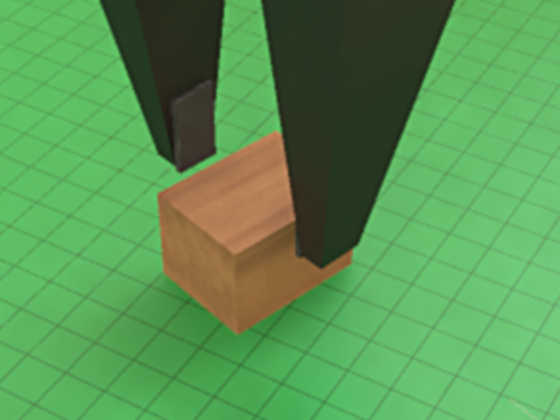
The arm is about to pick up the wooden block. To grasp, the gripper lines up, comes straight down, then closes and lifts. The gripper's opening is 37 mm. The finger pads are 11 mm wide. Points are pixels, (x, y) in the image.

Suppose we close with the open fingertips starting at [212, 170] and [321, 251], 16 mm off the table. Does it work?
Yes.
